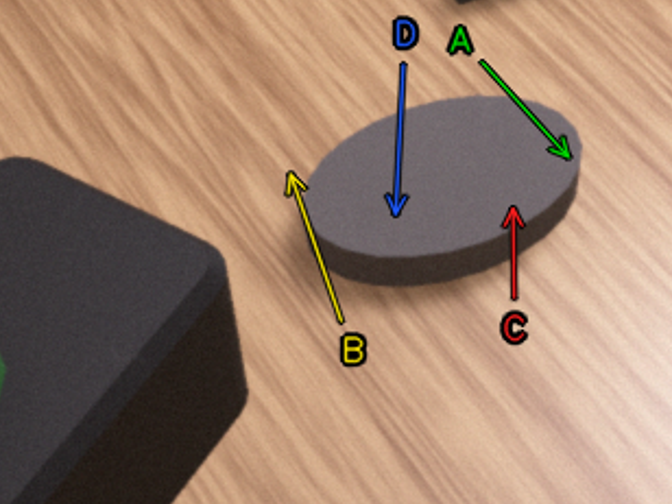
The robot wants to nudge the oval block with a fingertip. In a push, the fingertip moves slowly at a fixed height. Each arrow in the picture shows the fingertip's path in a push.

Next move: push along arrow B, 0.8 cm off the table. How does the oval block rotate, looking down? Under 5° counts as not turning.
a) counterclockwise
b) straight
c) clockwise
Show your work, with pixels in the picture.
The push goes from (341, 321) to (290, 174).
In the picture, it goes mostly up.
The center of mass is at (444, 188).
The push's line passes left of the center of mass.
Pushing up, left of the center of mass, turns it clockwise.
Answer: c
